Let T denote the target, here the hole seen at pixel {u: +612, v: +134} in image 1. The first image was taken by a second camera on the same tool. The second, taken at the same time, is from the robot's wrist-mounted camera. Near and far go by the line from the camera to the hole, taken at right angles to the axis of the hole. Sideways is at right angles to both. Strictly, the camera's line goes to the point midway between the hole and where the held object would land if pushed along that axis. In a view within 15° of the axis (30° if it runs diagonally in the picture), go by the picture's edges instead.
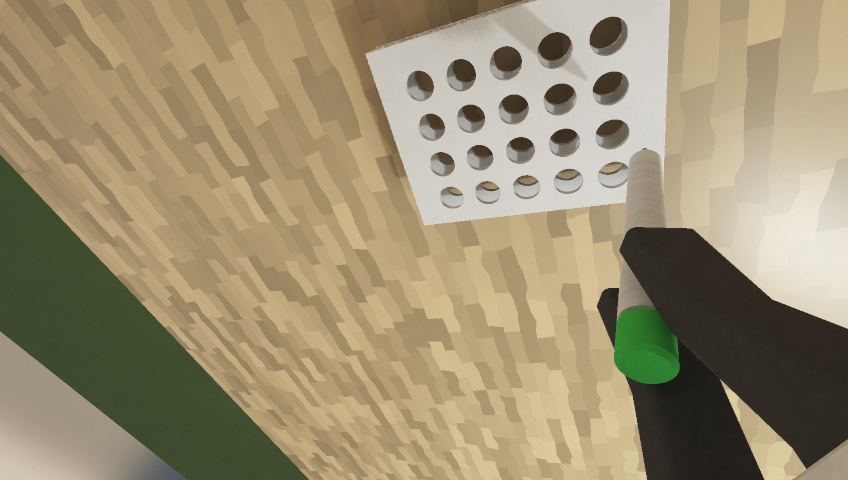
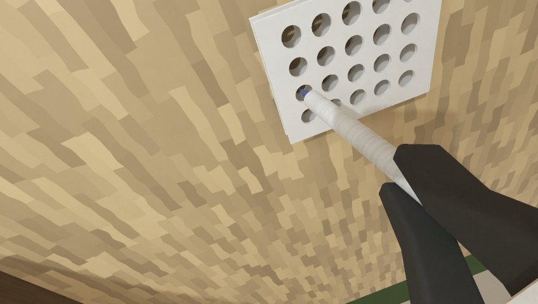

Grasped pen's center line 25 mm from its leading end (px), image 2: [321, 106]
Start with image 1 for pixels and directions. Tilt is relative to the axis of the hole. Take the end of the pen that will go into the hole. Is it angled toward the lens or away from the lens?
Away from the lens
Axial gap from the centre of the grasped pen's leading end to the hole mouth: 26.5 mm
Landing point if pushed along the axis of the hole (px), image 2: [287, 75]
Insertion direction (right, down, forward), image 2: [-0.21, -0.59, 0.78]
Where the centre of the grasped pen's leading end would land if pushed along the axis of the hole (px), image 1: [633, 126]
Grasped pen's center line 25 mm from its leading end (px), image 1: [644, 174]
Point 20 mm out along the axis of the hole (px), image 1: [618, 151]
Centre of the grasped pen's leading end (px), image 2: [299, 89]
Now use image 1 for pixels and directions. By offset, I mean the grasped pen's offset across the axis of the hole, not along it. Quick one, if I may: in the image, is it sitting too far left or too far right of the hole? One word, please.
right
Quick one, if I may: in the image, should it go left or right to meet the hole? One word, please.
left
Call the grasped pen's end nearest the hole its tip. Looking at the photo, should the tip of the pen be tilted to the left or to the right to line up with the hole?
To the left.
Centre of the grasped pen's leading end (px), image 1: [644, 149]
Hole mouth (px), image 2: [298, 67]
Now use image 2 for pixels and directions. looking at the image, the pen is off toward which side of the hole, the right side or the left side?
the left side
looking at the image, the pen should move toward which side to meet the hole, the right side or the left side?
the right side
